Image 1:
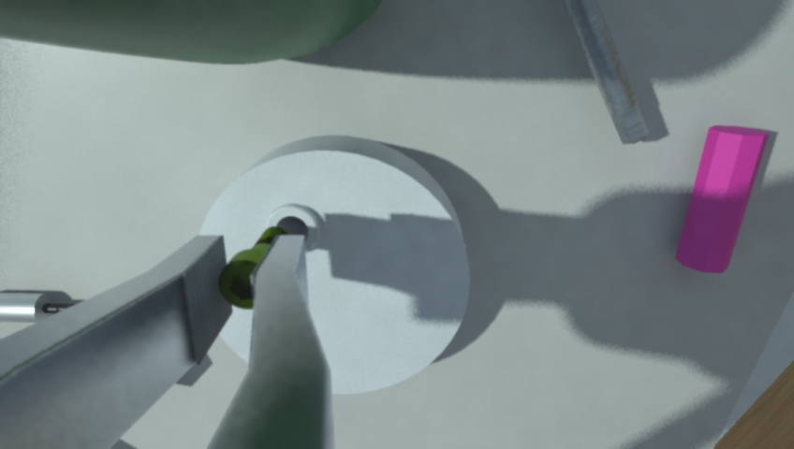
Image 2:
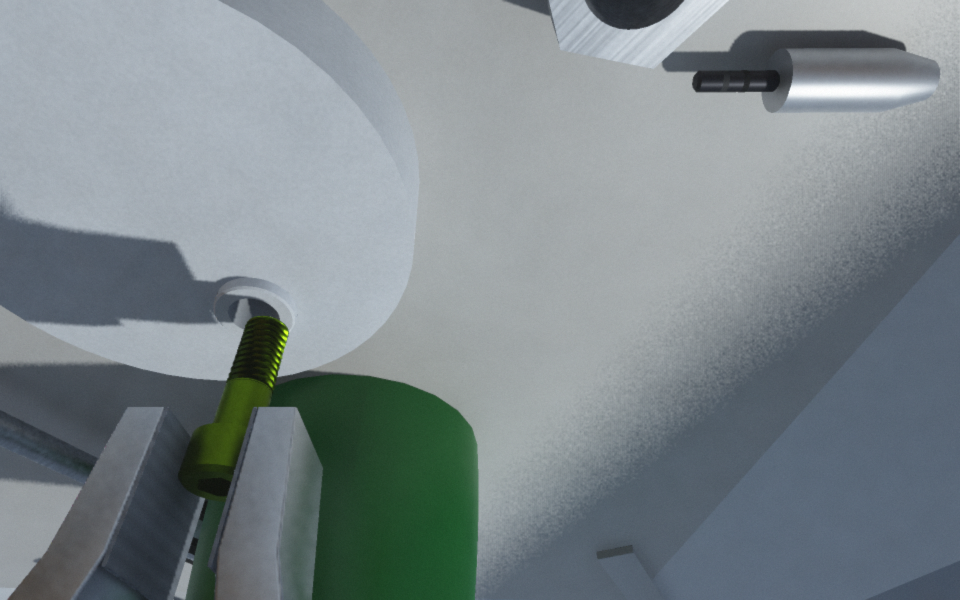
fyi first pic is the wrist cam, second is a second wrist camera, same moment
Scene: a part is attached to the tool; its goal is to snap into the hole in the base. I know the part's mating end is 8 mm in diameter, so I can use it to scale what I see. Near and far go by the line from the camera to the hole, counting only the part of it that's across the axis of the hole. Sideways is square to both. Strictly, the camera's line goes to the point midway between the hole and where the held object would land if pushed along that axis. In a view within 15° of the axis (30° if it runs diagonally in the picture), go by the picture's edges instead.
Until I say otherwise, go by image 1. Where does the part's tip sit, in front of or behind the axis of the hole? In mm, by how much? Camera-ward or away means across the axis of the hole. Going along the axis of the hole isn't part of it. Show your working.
Image 1: tip at [276, 238], hole at [292, 231]
Image 2: tip at [267, 328], hole at [254, 316]
Let g be the gap along the axis, d the offset away from image 1's camera, and s the offset to the right in image 1
s ≈ -2.7 mm
In image 1 it looks 3.9 mm out along the axis: 0.45 g + 0.89 d + 0.02 s = 3.9
In image 2 it looks 1.4 mm out along the axis: 0.76 g - 0.65 d - 0.06 s = 1.4
Solving: g = 3.8 mm, d = 2.5 mm
Final answer: Behind, 2.5 mm

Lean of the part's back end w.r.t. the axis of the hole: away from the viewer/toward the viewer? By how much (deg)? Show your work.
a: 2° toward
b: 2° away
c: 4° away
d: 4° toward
Tip at [276, 238]
30 mm back along its center line: [246, 284]
If it were straight, that would be at [243, 292]
The difference has a component of 7.6 px toward the viewer
At about 3.76 px/mm, that's 7.6 / 3.76 = 2.0 mm
Its back end leans asin(2.0 / 30) = 4° that way, so its tip points away from the viewer
Final answer: d
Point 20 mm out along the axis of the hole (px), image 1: [274, 262]
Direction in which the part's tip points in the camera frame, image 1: [0.00, -0.33, 0.94]
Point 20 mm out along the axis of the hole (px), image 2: [225, 402]
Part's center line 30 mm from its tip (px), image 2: [221, 481]
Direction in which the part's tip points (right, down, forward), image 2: [0.00, -0.75, 0.67]
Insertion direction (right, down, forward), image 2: [-0.03, -0.70, 0.71]
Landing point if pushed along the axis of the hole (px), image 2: [272, 313]
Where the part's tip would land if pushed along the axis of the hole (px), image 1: [279, 233]
